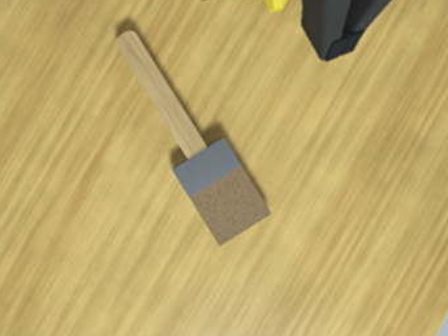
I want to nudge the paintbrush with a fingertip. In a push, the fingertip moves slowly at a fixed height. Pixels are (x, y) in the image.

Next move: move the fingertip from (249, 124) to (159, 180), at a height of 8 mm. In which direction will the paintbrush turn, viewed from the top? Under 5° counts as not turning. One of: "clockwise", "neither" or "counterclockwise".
clockwise
